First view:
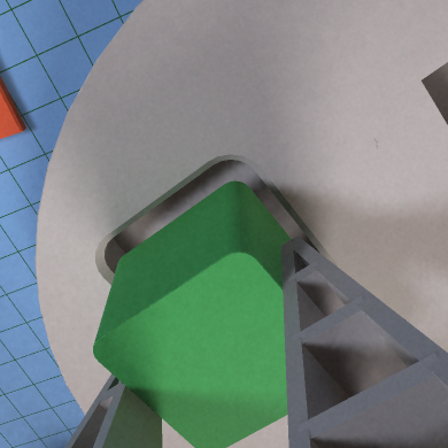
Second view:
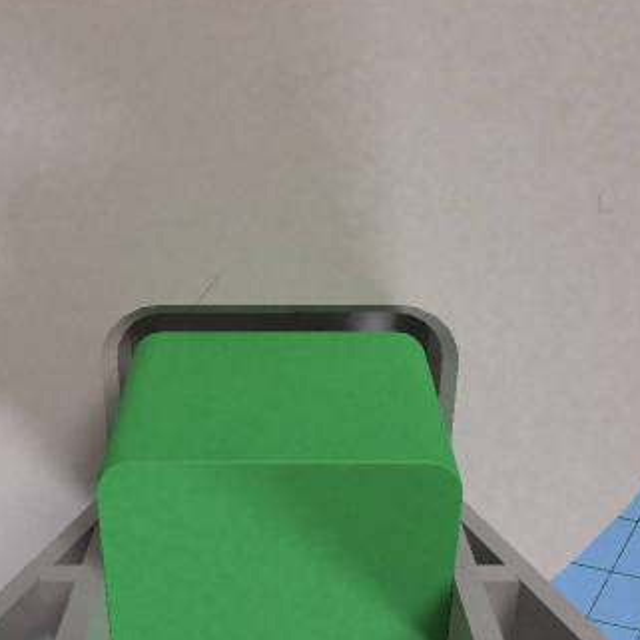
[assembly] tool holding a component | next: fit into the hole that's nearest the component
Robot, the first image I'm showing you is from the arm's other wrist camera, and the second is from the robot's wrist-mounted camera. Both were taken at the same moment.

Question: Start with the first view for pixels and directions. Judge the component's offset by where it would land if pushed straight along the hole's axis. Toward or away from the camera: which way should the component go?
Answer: Toward the camera
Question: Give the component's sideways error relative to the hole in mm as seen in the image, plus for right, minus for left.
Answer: +1.0 mm
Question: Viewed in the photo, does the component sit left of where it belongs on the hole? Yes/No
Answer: No
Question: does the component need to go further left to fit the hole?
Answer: yes
